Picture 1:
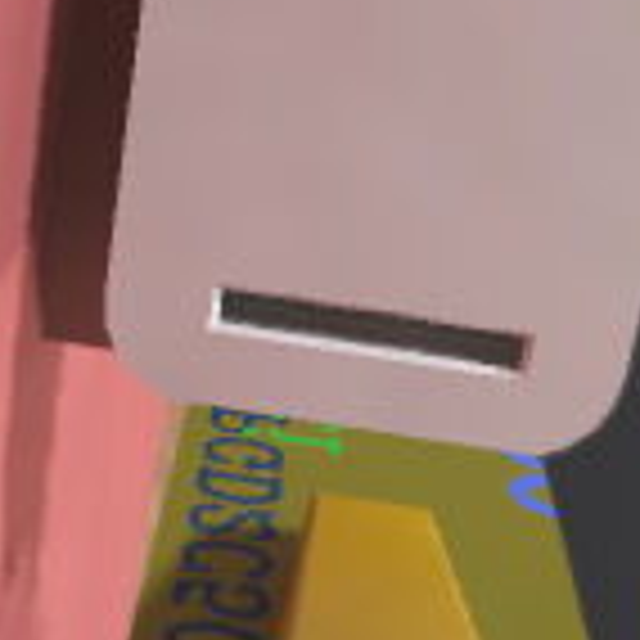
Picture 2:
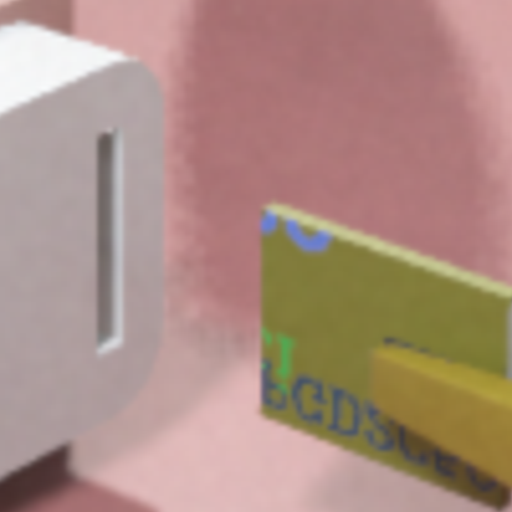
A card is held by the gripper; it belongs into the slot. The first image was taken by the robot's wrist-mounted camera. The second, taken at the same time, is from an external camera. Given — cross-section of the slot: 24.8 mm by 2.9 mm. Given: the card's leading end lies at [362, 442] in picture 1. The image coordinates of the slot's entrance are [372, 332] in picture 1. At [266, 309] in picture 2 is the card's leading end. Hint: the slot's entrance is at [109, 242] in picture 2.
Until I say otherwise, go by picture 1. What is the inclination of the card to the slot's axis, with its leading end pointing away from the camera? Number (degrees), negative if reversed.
1
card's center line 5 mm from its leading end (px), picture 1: [363, 474]
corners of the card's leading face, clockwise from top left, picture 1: [188, 400], [540, 455], [534, 483], [184, 429]
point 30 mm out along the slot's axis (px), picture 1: [373, 506]
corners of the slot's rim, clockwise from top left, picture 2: [100, 140], [118, 132], [118, 340], [101, 349]
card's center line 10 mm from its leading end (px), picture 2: [340, 338]
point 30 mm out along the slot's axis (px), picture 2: [328, 322]
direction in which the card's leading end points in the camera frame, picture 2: [-0.72, -0.29, 0.64]
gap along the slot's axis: 22 mm
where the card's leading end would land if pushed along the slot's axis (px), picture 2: [105, 250]
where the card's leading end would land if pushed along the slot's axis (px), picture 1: [364, 323]

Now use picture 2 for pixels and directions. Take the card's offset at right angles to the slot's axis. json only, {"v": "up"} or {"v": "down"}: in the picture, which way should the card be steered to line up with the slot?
{"v": "up"}

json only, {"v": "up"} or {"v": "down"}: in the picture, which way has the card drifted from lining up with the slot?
{"v": "down"}
